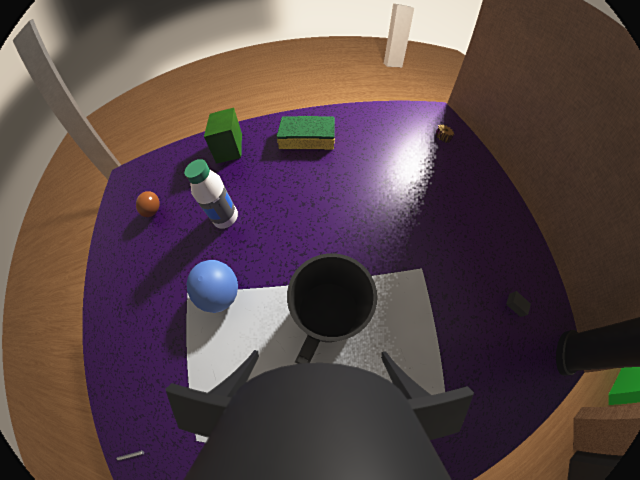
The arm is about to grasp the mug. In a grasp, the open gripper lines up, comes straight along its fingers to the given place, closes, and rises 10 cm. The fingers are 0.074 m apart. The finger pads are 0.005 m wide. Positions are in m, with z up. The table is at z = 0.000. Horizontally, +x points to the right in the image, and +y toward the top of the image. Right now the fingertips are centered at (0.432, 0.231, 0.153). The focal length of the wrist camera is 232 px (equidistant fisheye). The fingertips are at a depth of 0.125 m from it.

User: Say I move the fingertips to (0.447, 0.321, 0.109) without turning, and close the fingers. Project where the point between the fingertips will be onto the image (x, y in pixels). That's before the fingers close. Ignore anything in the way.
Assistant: (336, 247)

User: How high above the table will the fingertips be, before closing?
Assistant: 0.109 m

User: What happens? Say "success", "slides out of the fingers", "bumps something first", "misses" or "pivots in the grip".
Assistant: misses

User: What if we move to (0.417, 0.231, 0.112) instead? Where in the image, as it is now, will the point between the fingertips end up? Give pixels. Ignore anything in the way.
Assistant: (299, 353)

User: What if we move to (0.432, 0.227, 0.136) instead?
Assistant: (320, 361)
